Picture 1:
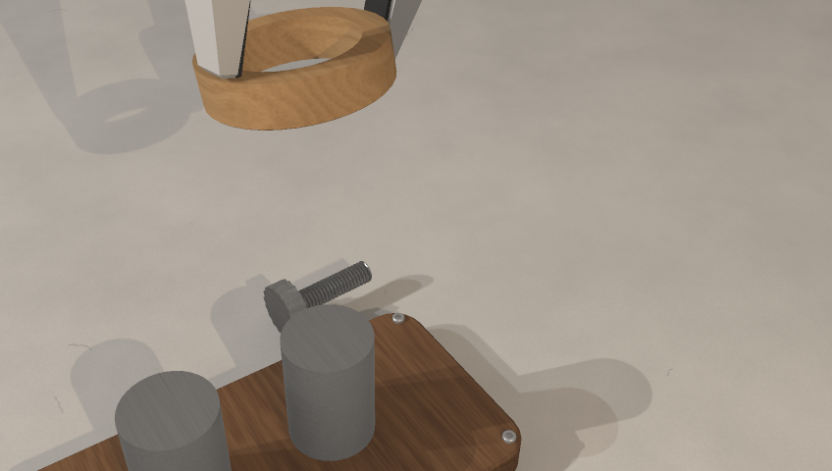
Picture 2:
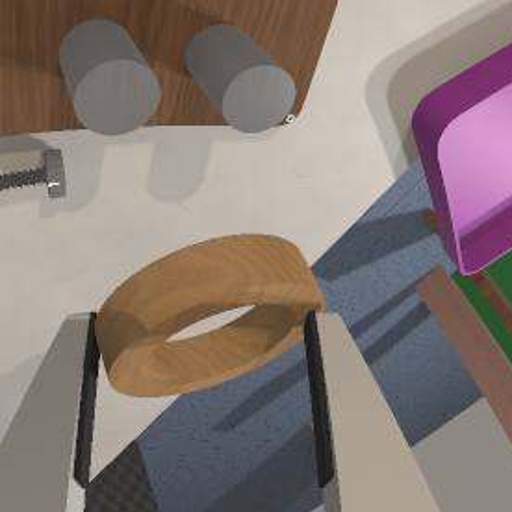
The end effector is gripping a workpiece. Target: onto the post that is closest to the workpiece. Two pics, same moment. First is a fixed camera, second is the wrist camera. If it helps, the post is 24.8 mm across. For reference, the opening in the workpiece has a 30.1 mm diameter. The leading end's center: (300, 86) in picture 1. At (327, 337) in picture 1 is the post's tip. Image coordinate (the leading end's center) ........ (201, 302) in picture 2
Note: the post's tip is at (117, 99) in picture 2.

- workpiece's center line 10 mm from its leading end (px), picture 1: (291, 42)
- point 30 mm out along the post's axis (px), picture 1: (322, 250)
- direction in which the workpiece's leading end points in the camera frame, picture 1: [0.12, 0.83, 0.54]
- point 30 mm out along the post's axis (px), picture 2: (143, 155)
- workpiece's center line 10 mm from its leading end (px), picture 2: (220, 348)
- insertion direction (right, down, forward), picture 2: [-0.31, -0.79, 0.53]
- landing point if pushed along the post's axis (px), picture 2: (118, 113)
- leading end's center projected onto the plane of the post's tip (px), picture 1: (316, 327)
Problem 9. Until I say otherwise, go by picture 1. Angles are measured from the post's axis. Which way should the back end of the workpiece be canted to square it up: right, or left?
It should be canted right.
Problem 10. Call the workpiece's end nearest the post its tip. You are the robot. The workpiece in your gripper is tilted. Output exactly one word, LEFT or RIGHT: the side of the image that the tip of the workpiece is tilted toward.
RIGHT
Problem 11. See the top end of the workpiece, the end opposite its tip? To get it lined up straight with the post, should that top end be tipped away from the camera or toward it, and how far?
Toward the camera, 7 degrees.
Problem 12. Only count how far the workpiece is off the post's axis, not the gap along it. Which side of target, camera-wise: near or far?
Far.
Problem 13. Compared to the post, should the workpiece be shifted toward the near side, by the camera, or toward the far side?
Toward the near side, 3.9 mm.
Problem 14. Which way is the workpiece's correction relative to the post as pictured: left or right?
Right
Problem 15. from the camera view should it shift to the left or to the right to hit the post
to the right
